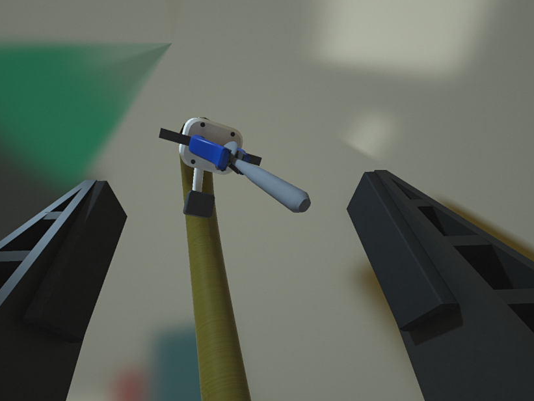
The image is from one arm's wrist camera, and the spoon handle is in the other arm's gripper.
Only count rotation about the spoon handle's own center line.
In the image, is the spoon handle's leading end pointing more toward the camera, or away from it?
Toward
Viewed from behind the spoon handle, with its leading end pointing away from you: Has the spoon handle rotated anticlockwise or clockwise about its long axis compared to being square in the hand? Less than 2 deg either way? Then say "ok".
Anticlockwise
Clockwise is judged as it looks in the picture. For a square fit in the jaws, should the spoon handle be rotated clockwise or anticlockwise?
Anticlockwise
